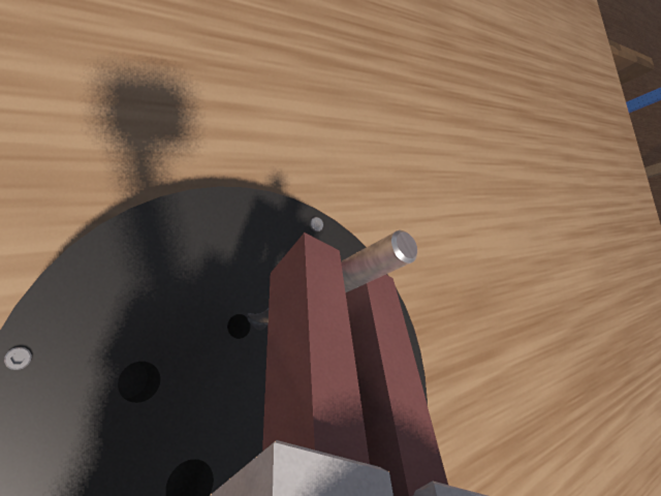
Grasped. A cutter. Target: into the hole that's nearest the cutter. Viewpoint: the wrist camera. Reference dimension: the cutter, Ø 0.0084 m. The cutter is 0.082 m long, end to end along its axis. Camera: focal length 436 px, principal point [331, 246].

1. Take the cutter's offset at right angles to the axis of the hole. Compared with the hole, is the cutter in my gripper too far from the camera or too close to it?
It's too far from the camera.

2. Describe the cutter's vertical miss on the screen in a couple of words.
Too far up

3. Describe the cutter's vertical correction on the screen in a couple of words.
Move it down

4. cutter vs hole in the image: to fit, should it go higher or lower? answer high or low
low

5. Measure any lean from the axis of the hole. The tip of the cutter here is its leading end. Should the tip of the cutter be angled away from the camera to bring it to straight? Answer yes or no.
yes

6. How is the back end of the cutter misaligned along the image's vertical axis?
Tilted up

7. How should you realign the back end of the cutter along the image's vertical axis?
Tilt it down
